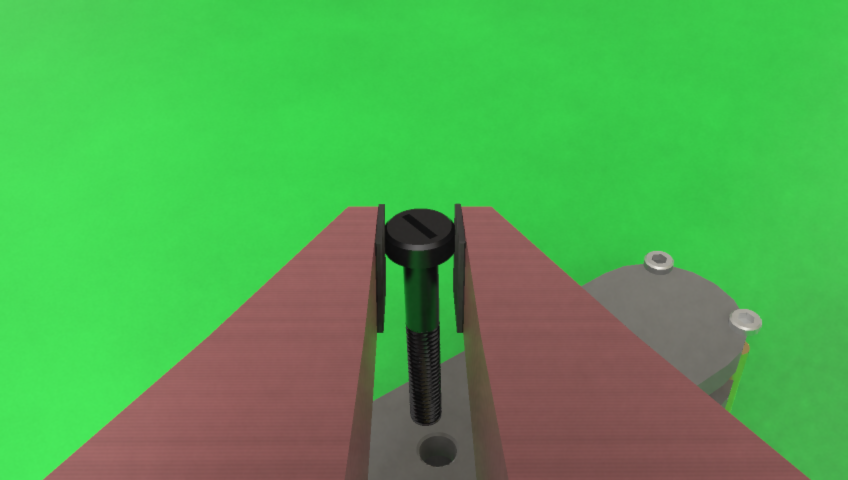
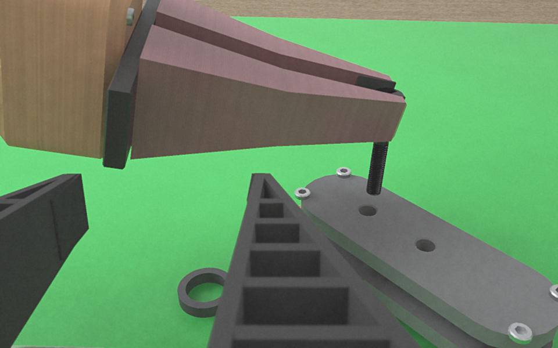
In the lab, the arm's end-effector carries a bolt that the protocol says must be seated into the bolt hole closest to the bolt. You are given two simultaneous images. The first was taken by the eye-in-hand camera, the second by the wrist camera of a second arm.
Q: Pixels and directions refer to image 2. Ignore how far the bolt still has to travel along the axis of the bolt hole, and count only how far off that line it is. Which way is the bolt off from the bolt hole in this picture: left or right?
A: right
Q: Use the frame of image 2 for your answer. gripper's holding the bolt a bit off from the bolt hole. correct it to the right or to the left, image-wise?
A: to the left
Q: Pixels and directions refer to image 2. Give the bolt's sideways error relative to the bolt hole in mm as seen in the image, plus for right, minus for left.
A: +1.6 mm
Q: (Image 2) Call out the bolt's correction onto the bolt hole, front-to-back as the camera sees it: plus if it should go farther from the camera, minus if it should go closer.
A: -2.6 mm
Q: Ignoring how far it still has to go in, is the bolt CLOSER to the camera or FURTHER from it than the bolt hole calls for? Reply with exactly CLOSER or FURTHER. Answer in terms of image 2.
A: FURTHER
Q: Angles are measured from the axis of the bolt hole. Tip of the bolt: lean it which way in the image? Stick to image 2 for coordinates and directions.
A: Right
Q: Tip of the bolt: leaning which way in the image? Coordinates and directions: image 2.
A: Left
